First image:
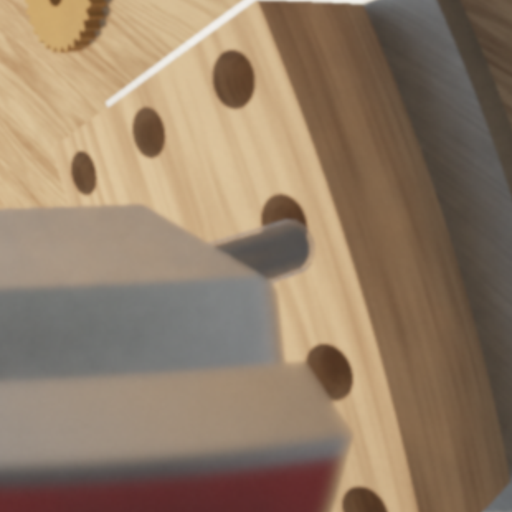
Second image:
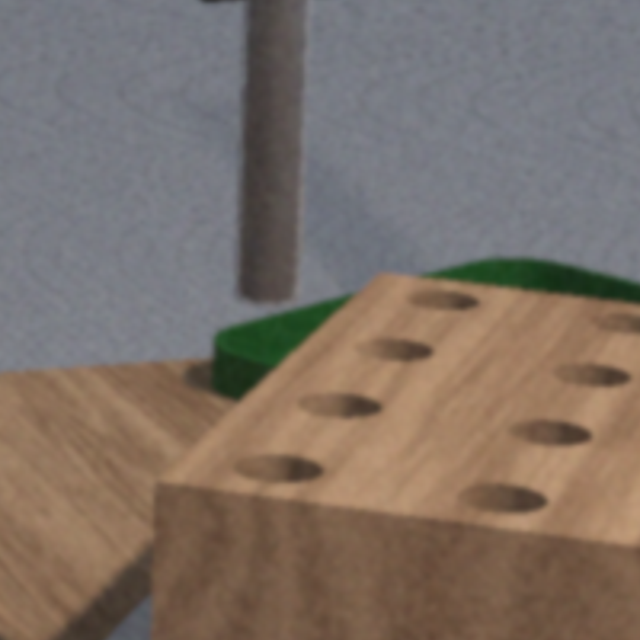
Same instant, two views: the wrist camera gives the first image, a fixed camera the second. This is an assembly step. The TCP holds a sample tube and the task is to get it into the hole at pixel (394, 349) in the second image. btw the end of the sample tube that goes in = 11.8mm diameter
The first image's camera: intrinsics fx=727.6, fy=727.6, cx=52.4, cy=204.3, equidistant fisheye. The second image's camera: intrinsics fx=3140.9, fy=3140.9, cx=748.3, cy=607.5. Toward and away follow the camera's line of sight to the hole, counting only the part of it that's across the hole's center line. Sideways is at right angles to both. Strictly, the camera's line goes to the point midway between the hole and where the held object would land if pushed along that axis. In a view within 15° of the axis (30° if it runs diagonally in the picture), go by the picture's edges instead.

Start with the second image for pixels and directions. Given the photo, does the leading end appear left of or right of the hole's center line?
left

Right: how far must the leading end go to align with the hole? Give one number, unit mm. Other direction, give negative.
23.7

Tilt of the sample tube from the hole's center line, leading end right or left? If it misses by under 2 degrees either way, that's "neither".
neither

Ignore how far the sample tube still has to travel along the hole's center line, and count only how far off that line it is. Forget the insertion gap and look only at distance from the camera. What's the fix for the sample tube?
Move it away from the camera.

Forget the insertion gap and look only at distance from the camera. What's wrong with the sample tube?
Too close to the camera.
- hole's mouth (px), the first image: (328, 372)
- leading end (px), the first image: (295, 245)
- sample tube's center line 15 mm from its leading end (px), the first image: (249, 261)
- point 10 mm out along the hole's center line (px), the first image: (303, 386)
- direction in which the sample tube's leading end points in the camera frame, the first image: [0.84, -0.17, 0.51]
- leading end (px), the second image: (266, 299)
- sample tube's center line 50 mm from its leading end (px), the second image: (276, 22)
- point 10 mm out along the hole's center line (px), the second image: (396, 298)
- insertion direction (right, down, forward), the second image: [-0.09, 0.93, 0.35]
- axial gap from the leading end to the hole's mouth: 16.0 mm
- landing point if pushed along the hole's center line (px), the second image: (263, 385)
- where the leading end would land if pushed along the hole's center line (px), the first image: (338, 230)
